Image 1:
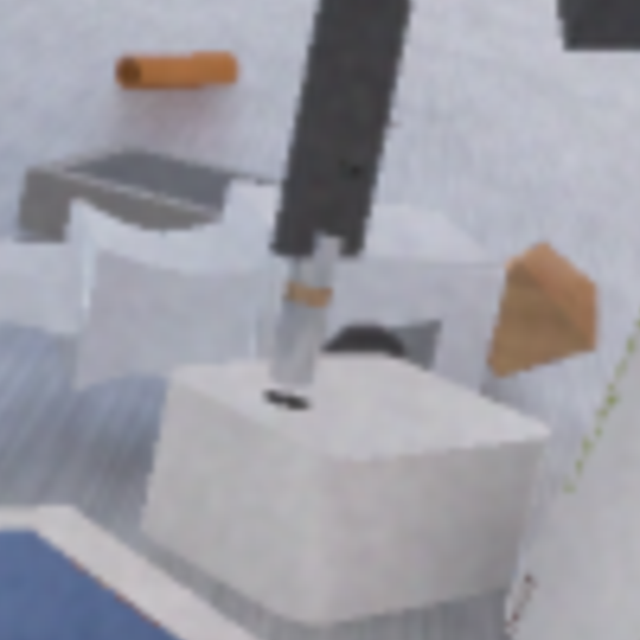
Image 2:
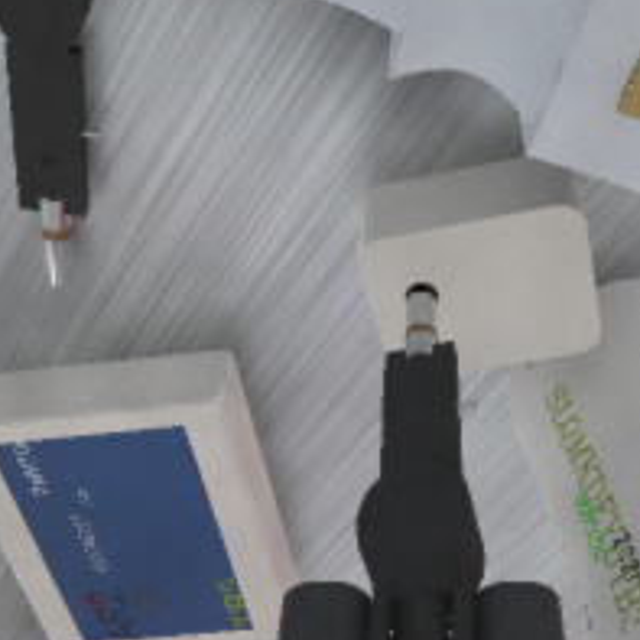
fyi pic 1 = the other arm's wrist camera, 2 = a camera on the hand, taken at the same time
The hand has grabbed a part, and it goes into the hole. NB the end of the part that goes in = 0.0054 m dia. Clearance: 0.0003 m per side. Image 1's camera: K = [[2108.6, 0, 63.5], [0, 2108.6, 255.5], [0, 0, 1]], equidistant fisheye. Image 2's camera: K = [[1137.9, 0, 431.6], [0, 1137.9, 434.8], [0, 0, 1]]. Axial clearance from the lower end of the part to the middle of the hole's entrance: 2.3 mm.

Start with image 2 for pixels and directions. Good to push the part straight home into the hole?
Yes. It's lined up and straight, so guide it straight in.
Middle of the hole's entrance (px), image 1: [286, 400]
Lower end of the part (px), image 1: [289, 380]
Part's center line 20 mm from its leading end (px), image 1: [324, 211]
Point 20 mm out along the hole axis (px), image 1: [321, 231]
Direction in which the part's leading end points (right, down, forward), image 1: [-0.17, 0.96, 0.24]
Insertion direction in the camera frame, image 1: [-0.17, 0.96, 0.24]
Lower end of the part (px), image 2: [421, 304]
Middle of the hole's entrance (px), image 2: [421, 296]
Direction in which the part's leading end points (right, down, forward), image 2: [-0.01, -0.64, 0.77]
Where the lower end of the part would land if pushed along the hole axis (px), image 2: [421, 296]
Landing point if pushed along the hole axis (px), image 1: [285, 400]
